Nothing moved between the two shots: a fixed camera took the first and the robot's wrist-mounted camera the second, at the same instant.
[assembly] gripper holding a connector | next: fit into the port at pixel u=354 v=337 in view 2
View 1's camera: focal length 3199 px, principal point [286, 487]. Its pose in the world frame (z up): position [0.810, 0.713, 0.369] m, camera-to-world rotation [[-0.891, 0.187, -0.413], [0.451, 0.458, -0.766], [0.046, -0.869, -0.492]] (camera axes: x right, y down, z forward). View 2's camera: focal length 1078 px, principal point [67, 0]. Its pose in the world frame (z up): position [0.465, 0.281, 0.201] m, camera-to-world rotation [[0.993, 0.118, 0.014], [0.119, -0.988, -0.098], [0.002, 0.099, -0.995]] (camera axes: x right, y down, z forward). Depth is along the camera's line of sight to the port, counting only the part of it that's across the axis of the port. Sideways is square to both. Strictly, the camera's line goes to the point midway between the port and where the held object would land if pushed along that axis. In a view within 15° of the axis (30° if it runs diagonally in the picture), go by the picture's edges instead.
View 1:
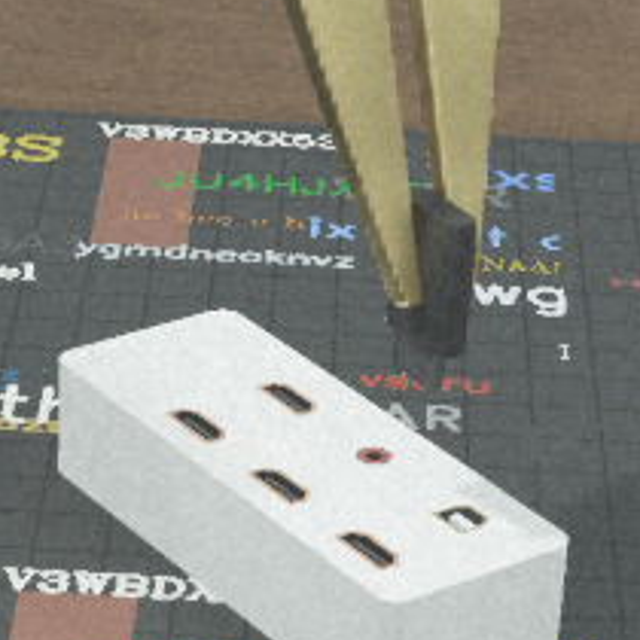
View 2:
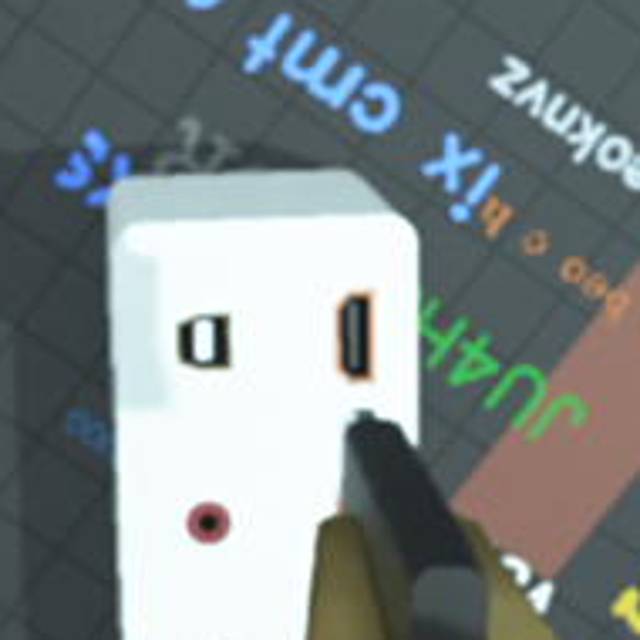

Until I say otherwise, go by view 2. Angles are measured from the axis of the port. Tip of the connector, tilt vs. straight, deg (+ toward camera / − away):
-2°
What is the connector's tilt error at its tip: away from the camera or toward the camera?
The tip is off by 2° away from the camera.
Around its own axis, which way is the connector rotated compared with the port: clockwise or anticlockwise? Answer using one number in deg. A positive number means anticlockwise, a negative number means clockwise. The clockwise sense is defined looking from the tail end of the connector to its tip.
-2
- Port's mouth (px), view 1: [369, 549]
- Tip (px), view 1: [420, 377]
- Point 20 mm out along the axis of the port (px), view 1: [375, 465]
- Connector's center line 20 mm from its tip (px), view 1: [430, 289]
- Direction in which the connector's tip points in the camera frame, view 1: [-0.08, 0.87, 0.48]
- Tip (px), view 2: [354, 457]
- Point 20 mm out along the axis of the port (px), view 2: [391, 392]
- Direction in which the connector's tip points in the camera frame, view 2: [0.03, -0.09, 1.00]
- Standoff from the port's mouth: 37.7 mm
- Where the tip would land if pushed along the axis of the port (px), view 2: [293, 339]
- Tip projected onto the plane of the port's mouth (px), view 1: [408, 536]
